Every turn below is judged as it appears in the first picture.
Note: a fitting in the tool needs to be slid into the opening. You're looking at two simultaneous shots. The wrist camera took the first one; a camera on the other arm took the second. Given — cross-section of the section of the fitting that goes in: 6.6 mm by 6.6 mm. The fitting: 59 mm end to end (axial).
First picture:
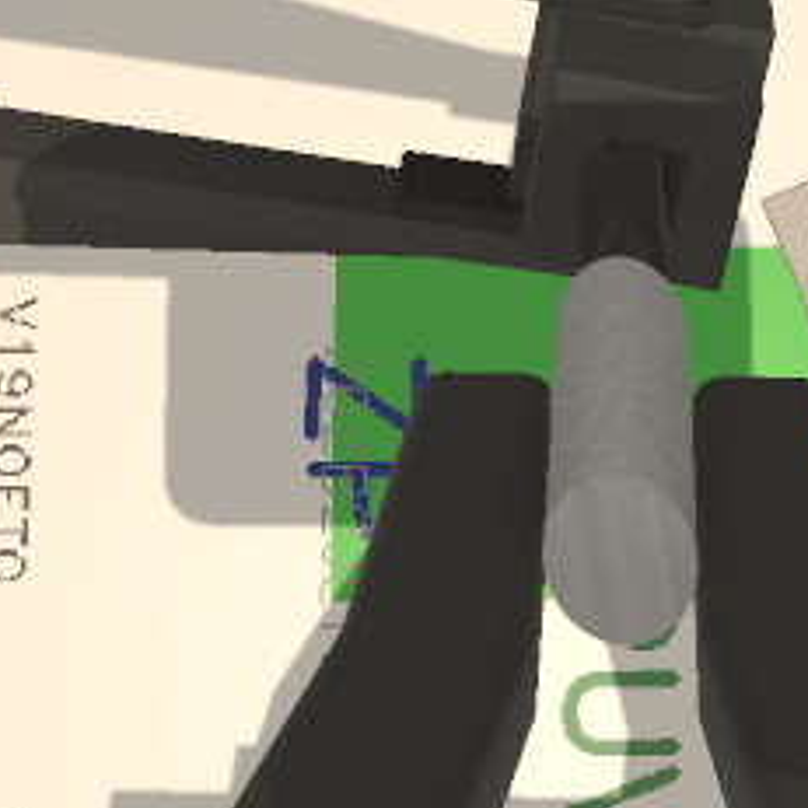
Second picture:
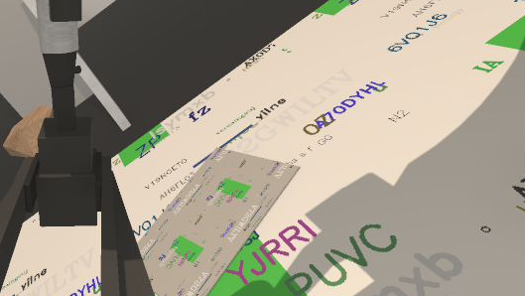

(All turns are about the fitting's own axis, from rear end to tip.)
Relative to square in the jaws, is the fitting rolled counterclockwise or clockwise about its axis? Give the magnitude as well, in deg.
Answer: 9° counterclockwise
